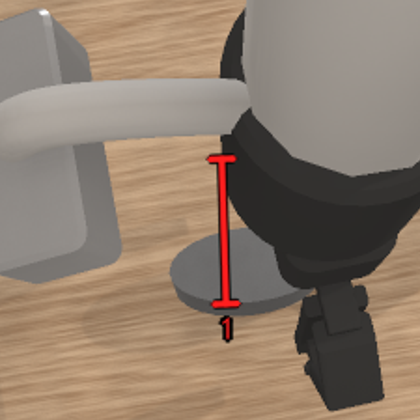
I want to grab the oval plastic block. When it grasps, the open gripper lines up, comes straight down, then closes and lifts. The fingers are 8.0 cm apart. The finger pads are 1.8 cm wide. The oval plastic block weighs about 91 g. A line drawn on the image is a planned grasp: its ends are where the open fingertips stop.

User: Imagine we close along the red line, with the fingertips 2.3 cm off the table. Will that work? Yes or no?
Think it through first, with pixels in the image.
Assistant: Open fingertips: [221, 158] and [226, 303]
Way in: a finger hits the oval plastic block at [243, 296].
Answer: No
